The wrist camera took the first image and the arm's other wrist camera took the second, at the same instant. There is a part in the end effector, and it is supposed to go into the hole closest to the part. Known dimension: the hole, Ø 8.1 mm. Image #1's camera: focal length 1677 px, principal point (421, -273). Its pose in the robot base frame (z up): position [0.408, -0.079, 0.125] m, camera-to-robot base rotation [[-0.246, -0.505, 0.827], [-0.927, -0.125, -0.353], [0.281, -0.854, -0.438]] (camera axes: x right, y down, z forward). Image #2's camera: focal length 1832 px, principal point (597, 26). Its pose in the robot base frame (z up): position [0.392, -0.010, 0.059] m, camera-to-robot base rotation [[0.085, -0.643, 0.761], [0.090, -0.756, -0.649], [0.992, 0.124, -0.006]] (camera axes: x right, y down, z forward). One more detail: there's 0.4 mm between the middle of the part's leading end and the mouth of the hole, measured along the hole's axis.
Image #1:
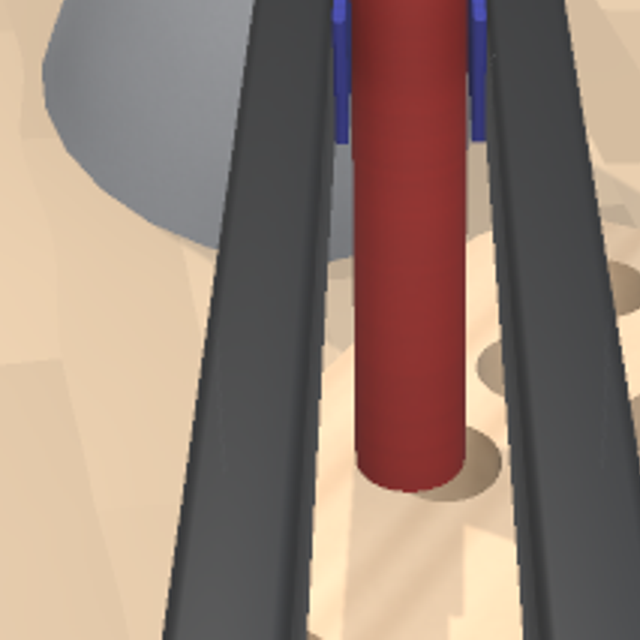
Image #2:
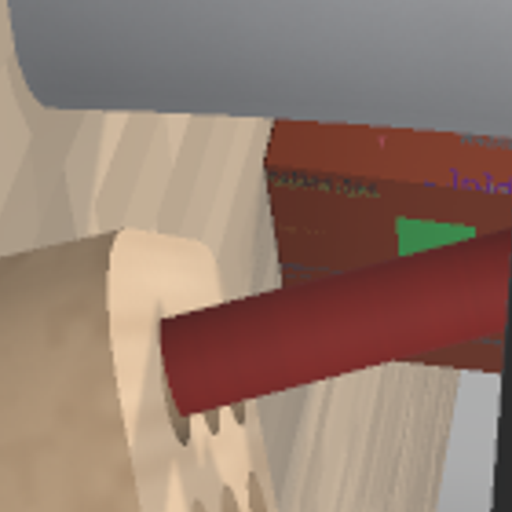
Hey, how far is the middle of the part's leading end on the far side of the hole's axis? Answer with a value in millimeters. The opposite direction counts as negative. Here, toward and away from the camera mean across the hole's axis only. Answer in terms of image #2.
-1.3
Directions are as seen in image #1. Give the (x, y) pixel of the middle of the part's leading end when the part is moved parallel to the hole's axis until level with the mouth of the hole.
(410, 461)
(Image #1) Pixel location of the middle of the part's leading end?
(410, 456)
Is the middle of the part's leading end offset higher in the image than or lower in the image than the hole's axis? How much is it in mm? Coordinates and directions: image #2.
higher, 2.1 mm
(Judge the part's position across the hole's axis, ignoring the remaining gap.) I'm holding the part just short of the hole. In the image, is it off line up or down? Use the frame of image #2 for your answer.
up
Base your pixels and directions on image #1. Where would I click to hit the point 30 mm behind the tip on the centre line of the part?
(409, 61)
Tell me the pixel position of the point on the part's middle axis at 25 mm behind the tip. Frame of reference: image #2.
(482, 285)
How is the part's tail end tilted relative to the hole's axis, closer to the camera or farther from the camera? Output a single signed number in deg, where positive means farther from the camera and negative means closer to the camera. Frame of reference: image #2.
+4
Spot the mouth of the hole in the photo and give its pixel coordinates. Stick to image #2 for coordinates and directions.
(175, 394)
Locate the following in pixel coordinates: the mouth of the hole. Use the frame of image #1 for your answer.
(444, 461)
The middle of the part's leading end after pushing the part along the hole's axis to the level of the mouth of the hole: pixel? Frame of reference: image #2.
(166, 369)
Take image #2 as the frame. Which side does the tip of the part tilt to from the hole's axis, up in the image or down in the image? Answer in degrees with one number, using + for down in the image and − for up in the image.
+2
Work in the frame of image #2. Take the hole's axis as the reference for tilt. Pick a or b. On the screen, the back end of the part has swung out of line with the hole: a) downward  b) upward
b
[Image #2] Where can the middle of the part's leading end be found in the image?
(172, 368)
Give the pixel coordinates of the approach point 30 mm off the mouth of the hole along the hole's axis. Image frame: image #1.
(442, 80)
